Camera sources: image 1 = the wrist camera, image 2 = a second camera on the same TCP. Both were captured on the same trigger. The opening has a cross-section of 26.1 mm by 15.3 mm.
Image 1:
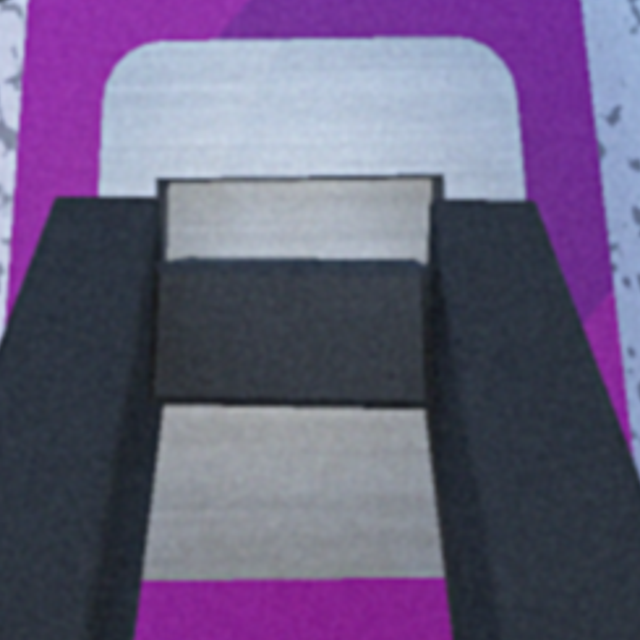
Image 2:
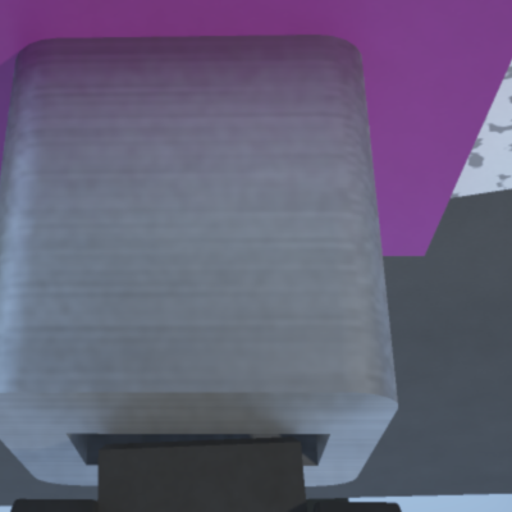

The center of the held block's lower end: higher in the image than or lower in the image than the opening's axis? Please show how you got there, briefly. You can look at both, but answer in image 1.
Leading end at [301, 314], opening at [301, 268]
Gap along the axis ≈ 0.6 mm
Pushed straight in, it lands at [301, 313]
Its miss has a component of 45.3 px toward the bottom of the picture
Scale that way ≈ 12.69 px/mm
Offset = 45.3 / 12.69 = 3.6 mm
Answer: lower
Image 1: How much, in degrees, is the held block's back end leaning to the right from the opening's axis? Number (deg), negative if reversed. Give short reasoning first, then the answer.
Leading end at [301, 314]
20 mm back along its center line: [290, 333]
If it were straight, that would be at [303, 333]
The difference has a component of 12.9 px to the left
At about 14.17 px/mm, that's 12.9 / 14.17 = 0.9 mm
Its back end leans asin(0.9 / 20) = 3° that way, so its leading end points to the right
Answer: -3
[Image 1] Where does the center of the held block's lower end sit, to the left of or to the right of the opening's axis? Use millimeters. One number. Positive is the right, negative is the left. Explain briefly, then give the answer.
Leading end at [301, 314], opening at [301, 268]
Gap along the axis ≈ 0.6 mm
Pushed straight in, it lands at [301, 313]
Its miss has a component of 0.4 px to the left
Scale that way ≈ 11.45 px/mm
Offset = 0.4 / 11.45 = 0.0 mm
Answer: 0.0
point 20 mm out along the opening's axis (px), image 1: [303, 277]
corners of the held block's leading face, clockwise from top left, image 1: [197, 265], [407, 267], [410, 365], [194, 362]
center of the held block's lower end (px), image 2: [199, 448]
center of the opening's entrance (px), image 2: [199, 450]
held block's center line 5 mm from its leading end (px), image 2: [201, 500]
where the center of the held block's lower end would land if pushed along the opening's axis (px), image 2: [199, 443]
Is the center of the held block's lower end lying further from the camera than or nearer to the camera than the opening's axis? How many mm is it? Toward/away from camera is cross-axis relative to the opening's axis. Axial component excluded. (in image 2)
3.6 mm nearer
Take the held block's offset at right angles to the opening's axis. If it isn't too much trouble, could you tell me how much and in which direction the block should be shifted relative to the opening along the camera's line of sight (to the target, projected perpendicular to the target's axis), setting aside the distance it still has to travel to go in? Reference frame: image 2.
3.6 mm away from the camera
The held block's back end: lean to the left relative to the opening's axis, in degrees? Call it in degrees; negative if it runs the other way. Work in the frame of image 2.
-3
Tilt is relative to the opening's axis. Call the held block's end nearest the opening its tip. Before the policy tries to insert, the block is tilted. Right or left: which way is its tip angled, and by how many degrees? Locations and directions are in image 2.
Left, 3 degrees
